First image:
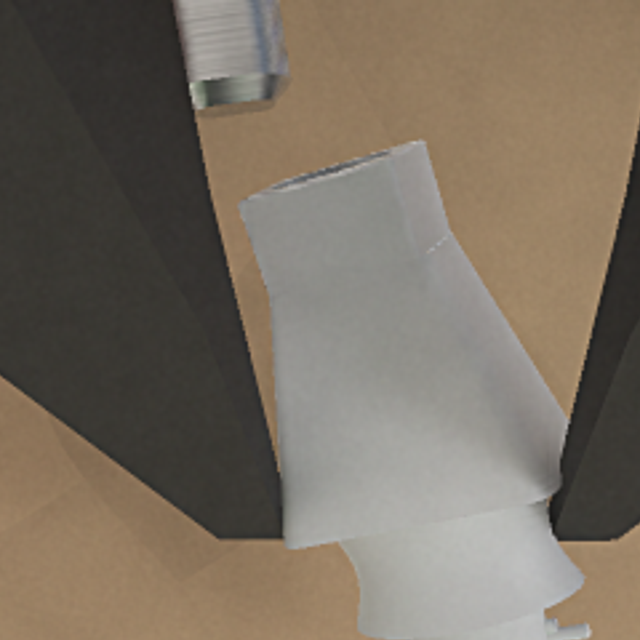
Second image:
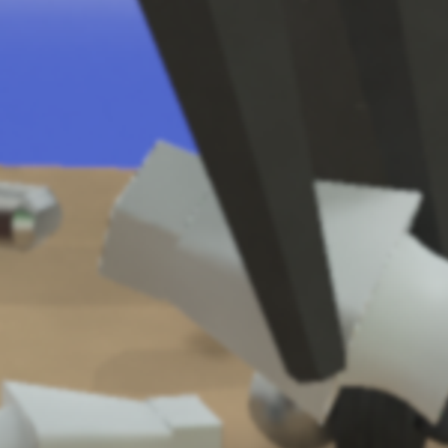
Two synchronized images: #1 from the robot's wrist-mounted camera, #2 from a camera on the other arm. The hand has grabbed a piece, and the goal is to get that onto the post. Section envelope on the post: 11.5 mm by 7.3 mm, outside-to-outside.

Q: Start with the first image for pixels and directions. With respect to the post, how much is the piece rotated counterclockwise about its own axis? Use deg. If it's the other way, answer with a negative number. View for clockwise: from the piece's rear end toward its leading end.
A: 22.0

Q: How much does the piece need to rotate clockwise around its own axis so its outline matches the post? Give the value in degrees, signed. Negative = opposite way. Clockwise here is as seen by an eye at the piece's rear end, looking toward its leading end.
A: 22.0

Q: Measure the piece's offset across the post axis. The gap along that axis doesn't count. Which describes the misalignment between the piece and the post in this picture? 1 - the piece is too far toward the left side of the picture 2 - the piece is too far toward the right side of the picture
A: 2

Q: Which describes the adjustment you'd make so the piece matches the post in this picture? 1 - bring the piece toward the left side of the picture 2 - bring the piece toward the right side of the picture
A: 1

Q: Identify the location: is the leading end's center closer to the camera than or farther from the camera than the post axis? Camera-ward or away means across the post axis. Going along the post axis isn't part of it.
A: closer

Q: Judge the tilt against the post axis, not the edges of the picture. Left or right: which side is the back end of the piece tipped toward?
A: Right

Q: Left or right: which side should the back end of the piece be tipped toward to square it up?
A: Left

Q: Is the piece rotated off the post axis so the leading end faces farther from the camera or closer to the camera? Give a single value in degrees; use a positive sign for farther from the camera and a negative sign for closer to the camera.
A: -18.0

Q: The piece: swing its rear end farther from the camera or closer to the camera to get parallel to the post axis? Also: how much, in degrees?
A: closer, 18.0 deg

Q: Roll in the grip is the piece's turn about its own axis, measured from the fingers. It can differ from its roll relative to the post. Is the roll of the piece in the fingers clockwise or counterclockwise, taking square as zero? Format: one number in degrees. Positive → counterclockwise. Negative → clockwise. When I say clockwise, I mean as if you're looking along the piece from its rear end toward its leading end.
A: 16.3
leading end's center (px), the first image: (331, 170)
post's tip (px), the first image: (235, 109)
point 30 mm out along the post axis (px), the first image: (285, 423)
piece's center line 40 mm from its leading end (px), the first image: (451, 548)
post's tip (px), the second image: (47, 221)
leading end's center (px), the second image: (127, 206)
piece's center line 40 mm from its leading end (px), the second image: (420, 326)
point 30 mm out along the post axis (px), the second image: (270, 249)
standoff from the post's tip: 7.1 mm
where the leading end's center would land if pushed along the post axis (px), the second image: (77, 200)
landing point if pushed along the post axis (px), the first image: (319, 93)

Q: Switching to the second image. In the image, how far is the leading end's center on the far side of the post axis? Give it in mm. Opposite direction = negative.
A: 7.7

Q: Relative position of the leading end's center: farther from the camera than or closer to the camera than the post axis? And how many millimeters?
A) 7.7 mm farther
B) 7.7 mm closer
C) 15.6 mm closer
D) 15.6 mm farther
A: A
